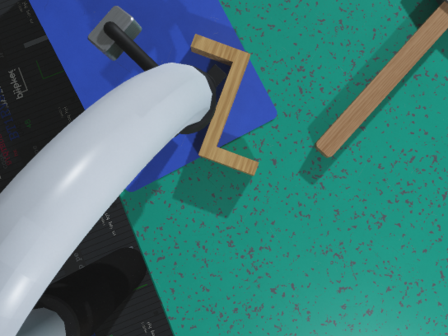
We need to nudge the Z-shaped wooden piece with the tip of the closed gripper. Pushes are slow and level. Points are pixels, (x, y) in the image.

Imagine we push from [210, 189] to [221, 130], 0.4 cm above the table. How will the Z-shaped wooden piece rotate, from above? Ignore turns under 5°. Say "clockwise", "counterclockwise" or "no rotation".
no rotation
